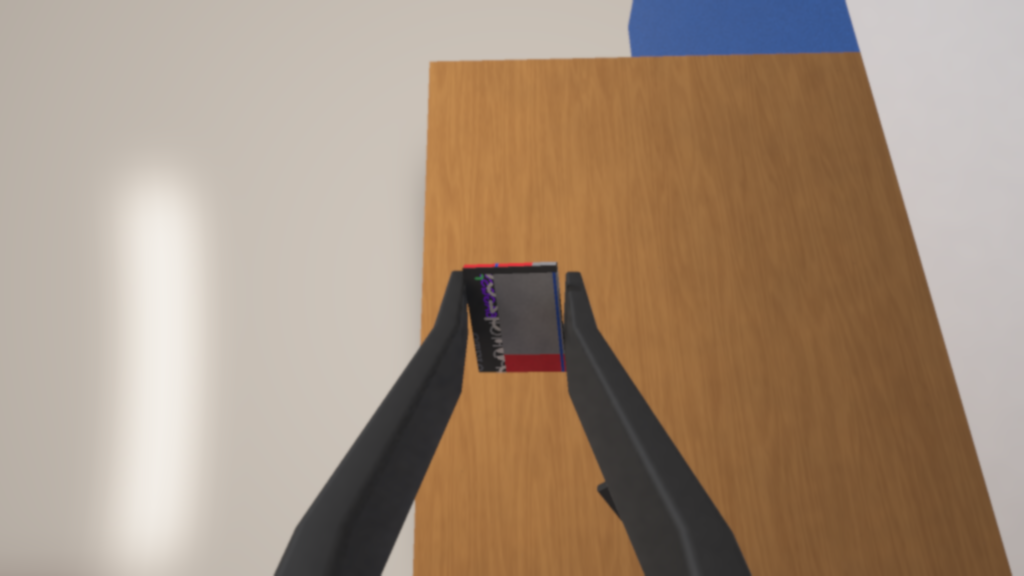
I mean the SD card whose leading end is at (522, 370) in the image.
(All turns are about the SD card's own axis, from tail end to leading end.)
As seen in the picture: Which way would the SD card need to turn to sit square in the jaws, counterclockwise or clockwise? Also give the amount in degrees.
8.5° counterclockwise
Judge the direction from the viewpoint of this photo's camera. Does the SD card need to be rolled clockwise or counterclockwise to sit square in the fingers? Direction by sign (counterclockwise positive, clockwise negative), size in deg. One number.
8.5
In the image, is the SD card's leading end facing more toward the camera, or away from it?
away
